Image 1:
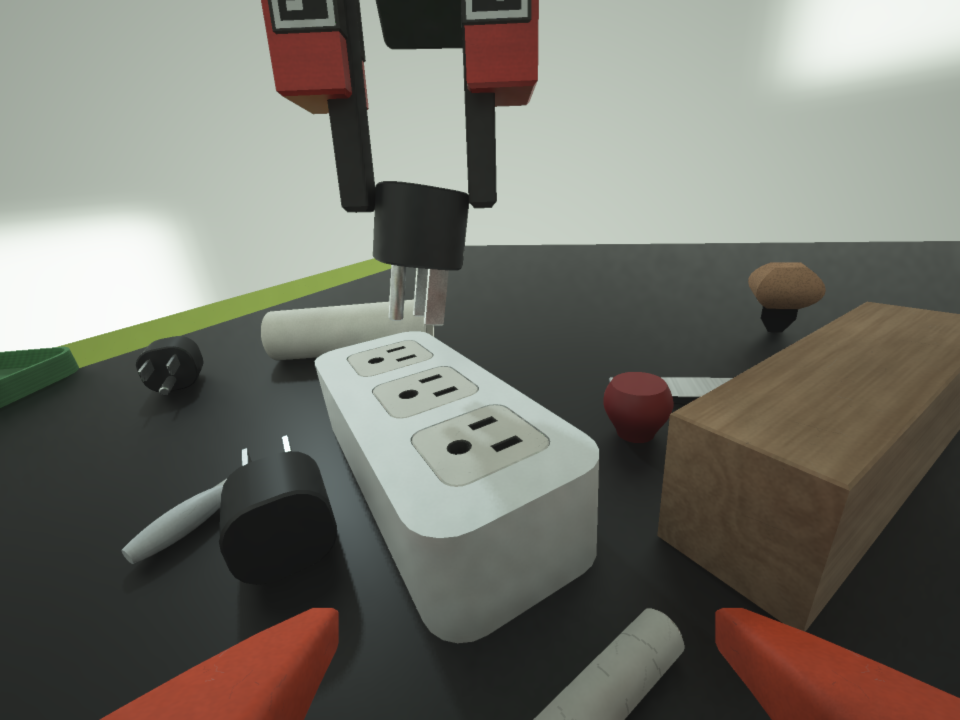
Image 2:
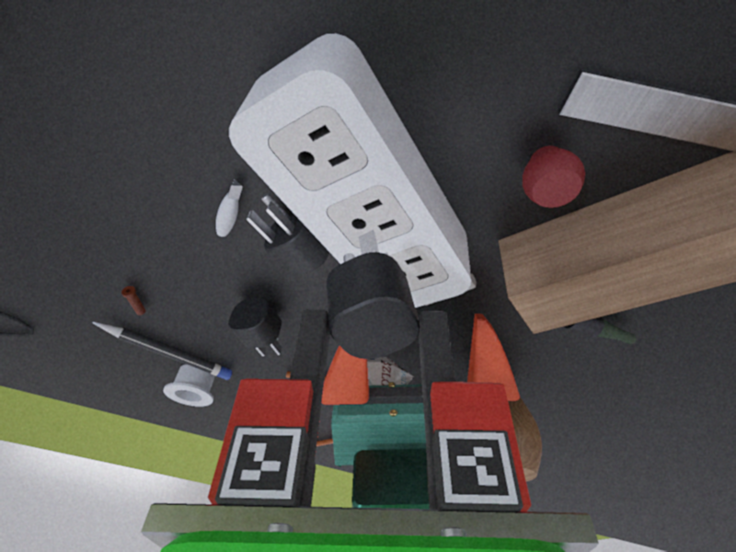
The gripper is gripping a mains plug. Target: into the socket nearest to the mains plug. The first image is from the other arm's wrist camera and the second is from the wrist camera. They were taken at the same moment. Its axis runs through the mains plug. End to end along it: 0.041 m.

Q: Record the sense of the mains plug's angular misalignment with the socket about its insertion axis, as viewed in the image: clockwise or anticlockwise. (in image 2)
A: clockwise
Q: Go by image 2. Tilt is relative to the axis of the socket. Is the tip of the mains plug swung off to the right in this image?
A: No.
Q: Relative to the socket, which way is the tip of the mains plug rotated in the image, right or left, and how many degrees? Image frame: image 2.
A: Left, 11 degrees
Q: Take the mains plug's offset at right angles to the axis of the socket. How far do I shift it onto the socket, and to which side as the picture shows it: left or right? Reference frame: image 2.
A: 1.6 mm to the right
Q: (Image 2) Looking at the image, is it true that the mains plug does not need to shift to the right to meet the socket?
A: No
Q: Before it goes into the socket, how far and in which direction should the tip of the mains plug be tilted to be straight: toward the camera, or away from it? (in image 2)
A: 8° toward the camera
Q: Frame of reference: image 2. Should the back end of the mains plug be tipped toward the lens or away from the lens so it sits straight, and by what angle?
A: Away from the lens, 8°
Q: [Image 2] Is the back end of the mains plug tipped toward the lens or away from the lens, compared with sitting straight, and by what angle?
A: Toward the lens, 8°
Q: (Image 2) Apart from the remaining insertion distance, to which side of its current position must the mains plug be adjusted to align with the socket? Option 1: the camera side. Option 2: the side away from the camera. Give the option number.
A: 2
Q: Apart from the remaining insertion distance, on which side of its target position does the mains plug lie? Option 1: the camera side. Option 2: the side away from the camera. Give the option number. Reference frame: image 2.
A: 1
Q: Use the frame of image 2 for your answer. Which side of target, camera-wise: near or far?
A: Near.
